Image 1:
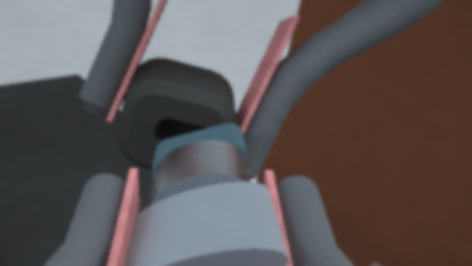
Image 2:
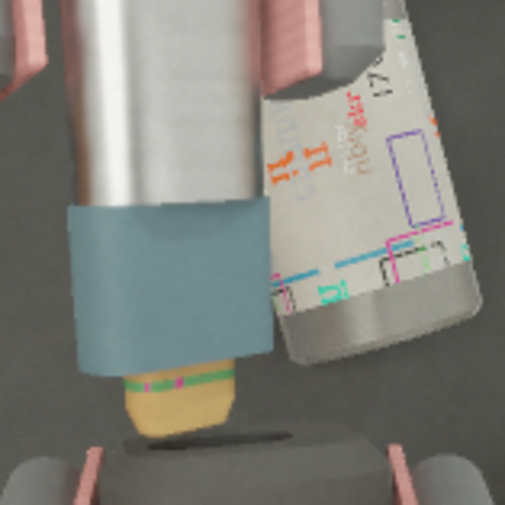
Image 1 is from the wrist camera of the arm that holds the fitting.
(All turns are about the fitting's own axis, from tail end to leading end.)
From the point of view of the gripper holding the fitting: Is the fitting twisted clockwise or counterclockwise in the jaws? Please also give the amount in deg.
counterclockwise, 16°
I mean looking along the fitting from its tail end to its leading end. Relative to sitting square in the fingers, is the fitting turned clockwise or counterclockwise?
counterclockwise
